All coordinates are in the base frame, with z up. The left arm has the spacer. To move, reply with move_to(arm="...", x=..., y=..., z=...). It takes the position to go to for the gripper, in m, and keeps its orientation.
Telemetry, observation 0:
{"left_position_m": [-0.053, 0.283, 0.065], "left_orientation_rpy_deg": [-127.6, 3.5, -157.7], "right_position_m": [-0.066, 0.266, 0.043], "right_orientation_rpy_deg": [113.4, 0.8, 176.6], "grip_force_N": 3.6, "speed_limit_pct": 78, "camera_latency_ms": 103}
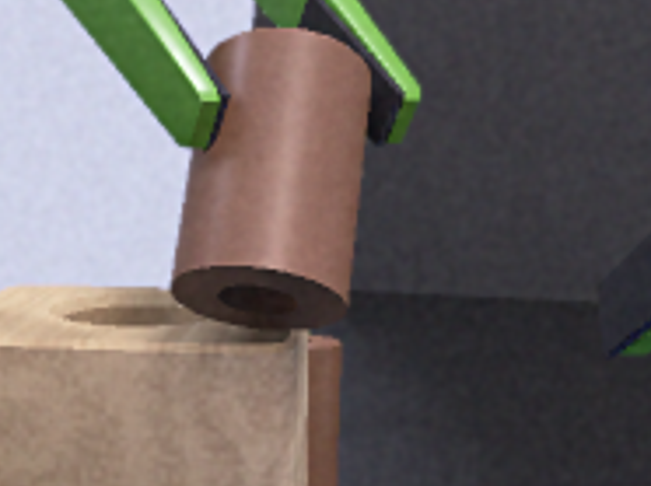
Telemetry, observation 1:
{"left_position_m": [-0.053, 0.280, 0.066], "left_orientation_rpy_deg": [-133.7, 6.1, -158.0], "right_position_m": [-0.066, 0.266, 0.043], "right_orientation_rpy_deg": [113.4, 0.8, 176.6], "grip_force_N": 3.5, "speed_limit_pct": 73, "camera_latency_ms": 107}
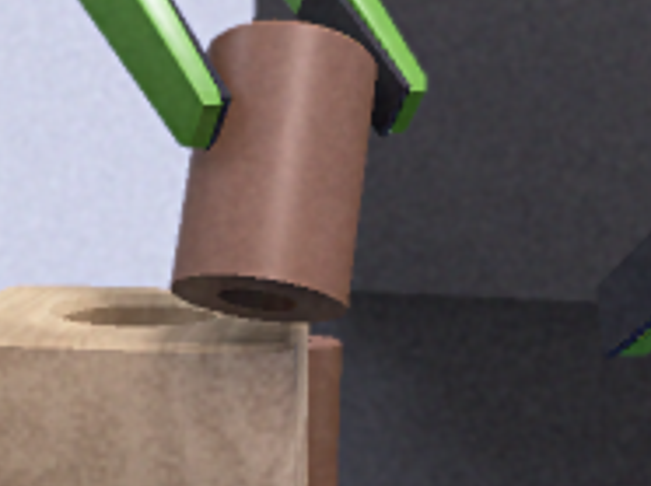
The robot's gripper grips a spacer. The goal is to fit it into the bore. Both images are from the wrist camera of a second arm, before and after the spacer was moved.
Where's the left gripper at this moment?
[-0.053, 0.280, 0.066]
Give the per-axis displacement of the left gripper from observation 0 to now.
[0.000, -0.003, 0.001]
